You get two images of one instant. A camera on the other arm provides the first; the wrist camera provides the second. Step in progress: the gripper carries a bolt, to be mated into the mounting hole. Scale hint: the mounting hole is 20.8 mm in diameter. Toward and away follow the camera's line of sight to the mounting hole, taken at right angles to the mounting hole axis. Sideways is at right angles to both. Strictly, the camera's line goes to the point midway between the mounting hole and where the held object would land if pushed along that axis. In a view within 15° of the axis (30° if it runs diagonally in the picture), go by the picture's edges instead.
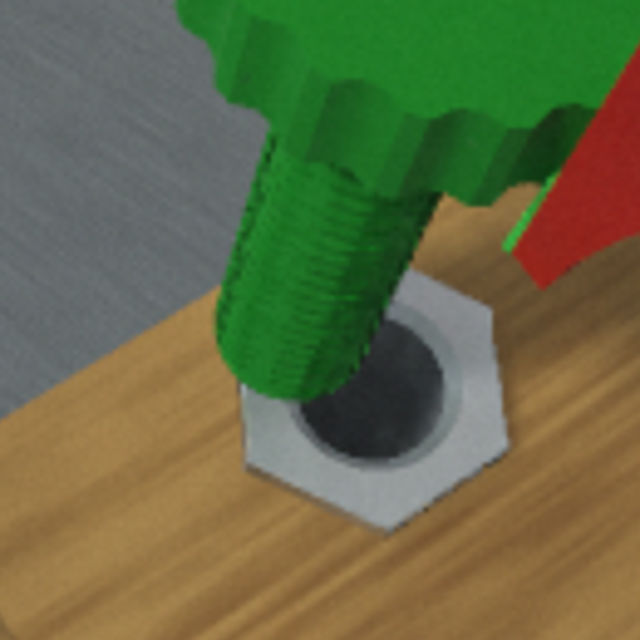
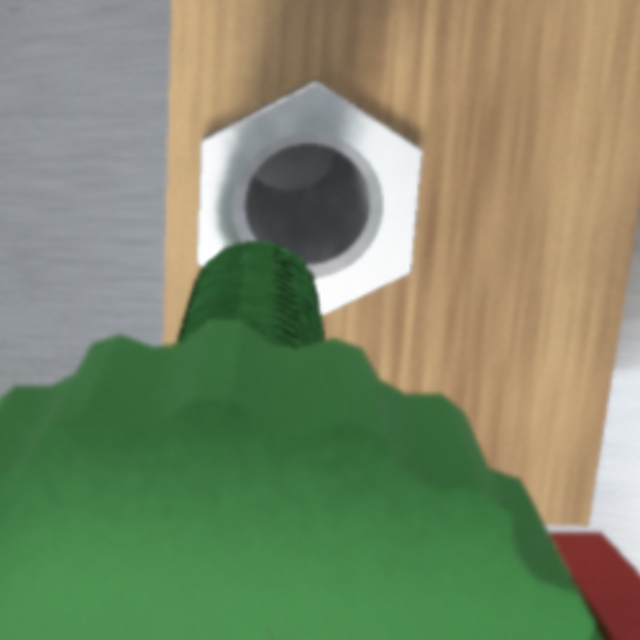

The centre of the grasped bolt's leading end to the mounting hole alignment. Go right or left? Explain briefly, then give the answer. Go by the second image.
Tip at x=254, y=301, mounting hole at x=308, y=208
Gap along the axis ≈ 16.3 mm
Pushed straight in, it lands at x=252, y=269
Its miss has a component of 64.4 px left
Scale that way ≈ 6.07 px/mm
Offset = 64.4 / 6.07 = 10.6 mm
Final answer: Right

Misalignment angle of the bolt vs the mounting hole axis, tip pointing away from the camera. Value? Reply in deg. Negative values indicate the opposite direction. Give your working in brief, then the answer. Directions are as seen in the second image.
If it were straight, the bolt would be seen about 19° from end-on
It's seen about 17° from end-on
Its tail end leans 19 - 17 = 2° towards the camera, so its tip points away from the camera
Final answer: 2

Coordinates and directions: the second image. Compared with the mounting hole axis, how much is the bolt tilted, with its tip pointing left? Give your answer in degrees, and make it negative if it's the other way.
-2

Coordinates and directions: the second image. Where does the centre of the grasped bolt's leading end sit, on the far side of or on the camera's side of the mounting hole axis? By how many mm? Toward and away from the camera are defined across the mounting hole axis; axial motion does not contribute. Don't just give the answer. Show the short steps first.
The second image: tip at x=254, y=301, mounting hole at x=308, y=208
The first image: tip at x=289, y=331, mounting hole at x=373, y=382
Let g be the gap along the axis, d the offset away from the second image's camera, and s the offset to the right in the second image
s ≈ -10.6 mm
In the second image it looks 11.3 mm out along the axis: 0.25 g + 0.96 d + 0.12 s = 11.3
In the first image it looks 0.0 mm out along the axis: 0.36 g - 0.91 d - 0.21 s = 0.0
Solving: g = 16.2 mm, d = 8.9 mm
Final answer: Far side, 8.9 mm

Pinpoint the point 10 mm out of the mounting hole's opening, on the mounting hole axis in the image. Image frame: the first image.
x=387, y=358

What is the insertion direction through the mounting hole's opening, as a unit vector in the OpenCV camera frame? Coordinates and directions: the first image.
[-0.28, 0.38, 0.88]

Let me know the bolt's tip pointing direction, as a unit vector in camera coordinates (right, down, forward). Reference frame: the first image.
[-0.28, 0.43, 0.86]

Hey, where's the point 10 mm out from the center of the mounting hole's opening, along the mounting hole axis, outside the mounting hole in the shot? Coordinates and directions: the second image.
x=312, y=223

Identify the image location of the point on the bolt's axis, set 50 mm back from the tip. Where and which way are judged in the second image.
x=242, y=437

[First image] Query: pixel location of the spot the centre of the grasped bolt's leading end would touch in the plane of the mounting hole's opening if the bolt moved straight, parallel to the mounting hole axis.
x=271, y=372
